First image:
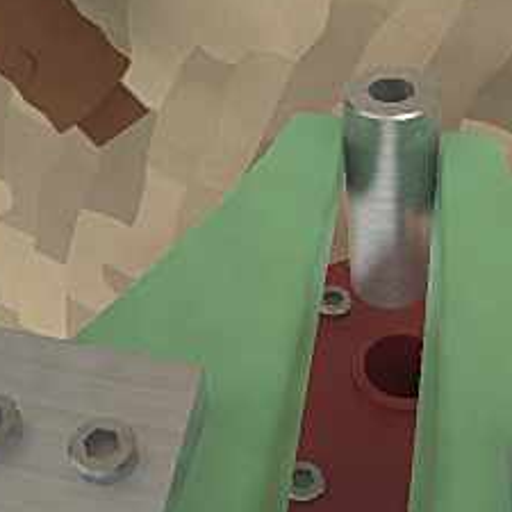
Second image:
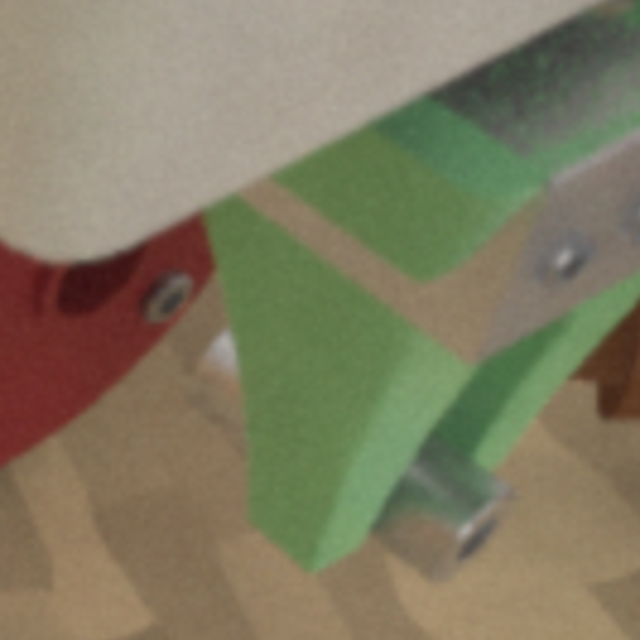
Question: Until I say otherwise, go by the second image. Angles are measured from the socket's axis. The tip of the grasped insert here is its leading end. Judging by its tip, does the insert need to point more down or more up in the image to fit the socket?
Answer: up
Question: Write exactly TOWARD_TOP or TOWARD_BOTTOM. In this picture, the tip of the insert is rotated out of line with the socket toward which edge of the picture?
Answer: TOWARD_BOTTOM
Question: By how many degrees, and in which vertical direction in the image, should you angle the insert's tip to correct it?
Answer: 4° up
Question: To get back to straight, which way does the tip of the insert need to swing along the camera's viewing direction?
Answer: Away from the camera
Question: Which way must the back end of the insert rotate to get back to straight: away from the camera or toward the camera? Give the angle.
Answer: Toward the camera, 5°
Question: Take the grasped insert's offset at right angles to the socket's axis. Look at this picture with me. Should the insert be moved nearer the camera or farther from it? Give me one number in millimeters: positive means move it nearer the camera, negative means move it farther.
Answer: +5 mm
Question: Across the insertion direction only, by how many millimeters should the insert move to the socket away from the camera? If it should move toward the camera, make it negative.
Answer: -5 mm
